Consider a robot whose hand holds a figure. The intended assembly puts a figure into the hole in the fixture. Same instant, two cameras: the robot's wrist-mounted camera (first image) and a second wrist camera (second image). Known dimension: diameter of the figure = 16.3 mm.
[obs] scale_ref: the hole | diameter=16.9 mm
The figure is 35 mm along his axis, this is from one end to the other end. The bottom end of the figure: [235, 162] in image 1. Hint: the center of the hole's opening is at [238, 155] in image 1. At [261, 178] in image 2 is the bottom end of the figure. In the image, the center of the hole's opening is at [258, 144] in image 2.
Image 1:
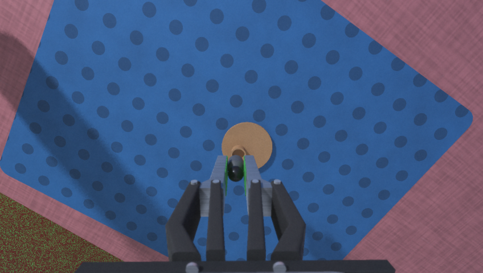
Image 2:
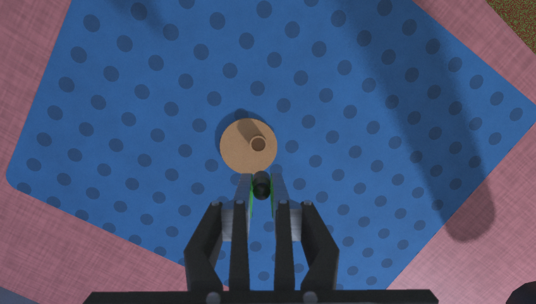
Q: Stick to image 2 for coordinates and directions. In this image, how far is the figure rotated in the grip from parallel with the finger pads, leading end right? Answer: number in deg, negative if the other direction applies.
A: 0
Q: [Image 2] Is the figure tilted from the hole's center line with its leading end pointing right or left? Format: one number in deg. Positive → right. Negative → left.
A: 2
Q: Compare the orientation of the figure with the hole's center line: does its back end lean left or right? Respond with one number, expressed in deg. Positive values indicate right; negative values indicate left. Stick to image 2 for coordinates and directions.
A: -2
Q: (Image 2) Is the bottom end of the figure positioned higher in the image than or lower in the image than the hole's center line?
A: Lower
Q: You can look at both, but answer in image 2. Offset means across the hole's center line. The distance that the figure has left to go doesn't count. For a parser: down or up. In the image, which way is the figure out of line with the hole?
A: down
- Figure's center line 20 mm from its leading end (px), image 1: [235, 170]
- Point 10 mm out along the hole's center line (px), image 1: [238, 157]
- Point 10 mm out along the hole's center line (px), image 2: [258, 146]
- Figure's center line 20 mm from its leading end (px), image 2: [261, 187]
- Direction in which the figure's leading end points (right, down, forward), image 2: [-0.01, -0.27, 0.96]
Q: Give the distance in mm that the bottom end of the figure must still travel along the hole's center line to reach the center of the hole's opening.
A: Unclear from this far: roughly 56 to 85 mm. A closer look would help.
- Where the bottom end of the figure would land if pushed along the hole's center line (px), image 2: [259, 157]
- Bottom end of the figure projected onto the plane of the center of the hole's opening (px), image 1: [237, 143]
